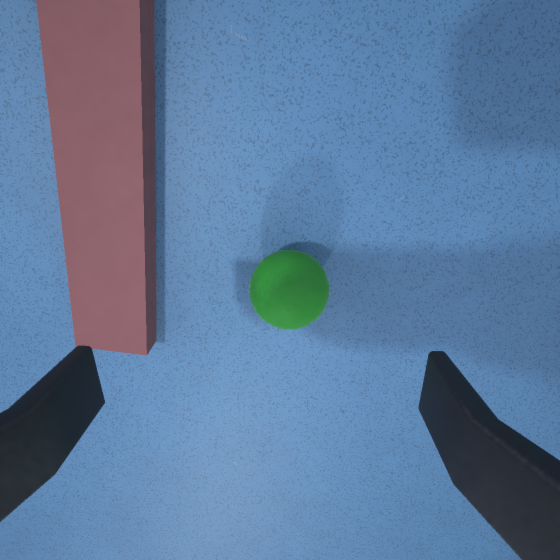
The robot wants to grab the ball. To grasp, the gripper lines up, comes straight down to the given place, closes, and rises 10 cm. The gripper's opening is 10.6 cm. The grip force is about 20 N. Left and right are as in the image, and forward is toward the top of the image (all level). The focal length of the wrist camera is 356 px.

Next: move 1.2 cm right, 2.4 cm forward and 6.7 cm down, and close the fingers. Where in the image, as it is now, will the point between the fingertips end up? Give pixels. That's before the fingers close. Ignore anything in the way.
[294, 247]

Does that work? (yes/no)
no
